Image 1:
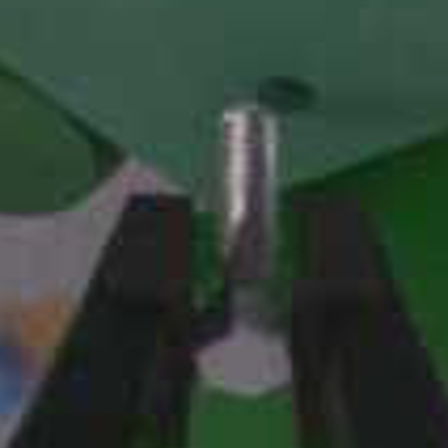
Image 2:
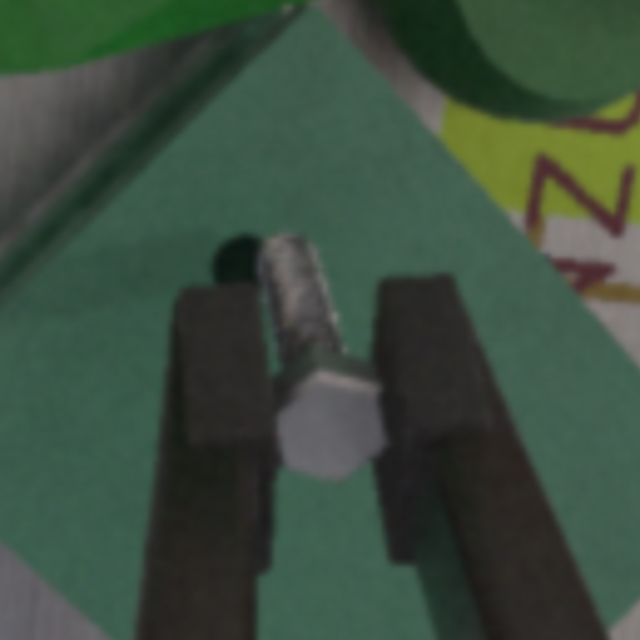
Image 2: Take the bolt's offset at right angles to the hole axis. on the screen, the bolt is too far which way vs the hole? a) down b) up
b

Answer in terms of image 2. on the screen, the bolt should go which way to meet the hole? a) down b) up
a

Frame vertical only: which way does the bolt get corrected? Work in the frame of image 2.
Toward the bottom

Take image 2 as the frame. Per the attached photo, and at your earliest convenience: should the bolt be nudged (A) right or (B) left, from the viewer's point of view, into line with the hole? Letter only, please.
B

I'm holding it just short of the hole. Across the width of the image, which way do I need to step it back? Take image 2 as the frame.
To the left.

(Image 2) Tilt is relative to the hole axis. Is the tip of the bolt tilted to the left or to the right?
The tip is tilted to the right.

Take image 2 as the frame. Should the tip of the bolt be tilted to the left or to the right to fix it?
The tip should be tilted to the left.

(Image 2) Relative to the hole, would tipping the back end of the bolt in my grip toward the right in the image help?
Yes

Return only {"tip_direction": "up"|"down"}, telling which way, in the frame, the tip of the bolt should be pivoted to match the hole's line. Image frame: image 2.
{"tip_direction": "down"}

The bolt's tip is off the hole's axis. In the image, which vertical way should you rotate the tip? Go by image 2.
Down
